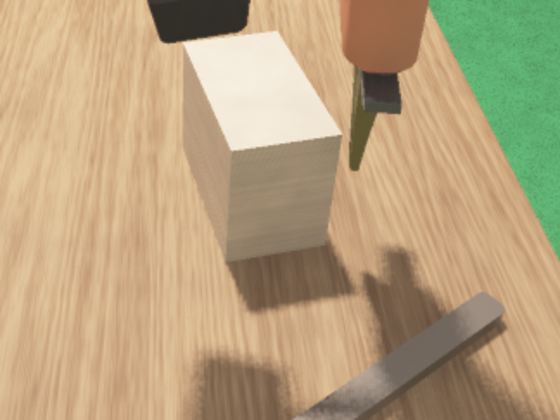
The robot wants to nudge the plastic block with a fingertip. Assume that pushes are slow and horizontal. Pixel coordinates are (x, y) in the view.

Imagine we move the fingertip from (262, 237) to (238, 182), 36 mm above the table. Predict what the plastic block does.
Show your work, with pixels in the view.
In the view, it goes mostly up.
The center of mass is at (252, 141). Projected to the push's height, it's at (251, 148).
The push's line passes left of the center of mass.
Pushing up, left of the center of mass, turns it clockwise.
Answer: It slides, and turns clockwise by about 15° (seen from above).
